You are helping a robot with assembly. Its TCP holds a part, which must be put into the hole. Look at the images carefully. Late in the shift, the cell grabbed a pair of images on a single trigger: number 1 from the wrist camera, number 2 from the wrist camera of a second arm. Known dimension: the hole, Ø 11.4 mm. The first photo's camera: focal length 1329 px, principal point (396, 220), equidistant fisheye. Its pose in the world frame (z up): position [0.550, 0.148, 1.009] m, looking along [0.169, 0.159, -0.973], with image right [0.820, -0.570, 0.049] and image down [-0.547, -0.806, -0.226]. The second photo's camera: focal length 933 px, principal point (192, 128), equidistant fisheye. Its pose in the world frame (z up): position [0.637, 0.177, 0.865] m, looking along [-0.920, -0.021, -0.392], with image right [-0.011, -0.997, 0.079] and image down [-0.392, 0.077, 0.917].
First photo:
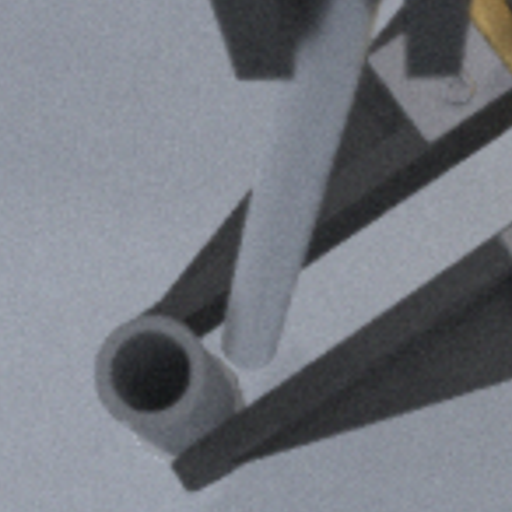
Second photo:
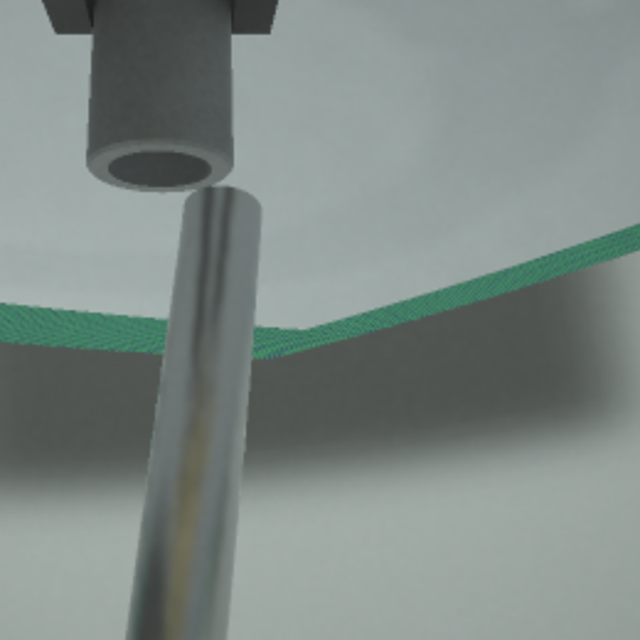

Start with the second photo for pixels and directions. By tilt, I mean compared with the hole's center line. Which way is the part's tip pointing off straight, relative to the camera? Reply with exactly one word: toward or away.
away

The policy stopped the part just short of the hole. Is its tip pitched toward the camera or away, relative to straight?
Its tip is pitched away from the camera.

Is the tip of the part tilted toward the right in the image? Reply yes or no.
yes

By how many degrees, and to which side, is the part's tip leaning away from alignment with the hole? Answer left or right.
6 degrees, right

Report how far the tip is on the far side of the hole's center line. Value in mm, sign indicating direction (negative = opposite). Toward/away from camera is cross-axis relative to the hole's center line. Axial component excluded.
-13
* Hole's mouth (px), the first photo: (150, 371)
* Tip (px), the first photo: (248, 344)
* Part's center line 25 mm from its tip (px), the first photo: (273, 247)
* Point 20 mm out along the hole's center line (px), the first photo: (121, 342)
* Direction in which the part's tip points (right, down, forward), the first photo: [-0.21, 0.52, 0.83]
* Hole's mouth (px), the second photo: (159, 170)
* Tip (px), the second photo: (223, 210)
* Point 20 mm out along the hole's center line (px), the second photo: (157, 351)
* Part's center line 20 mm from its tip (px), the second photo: (202, 406)
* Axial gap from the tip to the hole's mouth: 9 mm
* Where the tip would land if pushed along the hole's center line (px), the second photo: (222, 122)
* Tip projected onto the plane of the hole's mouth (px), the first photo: (255, 357)
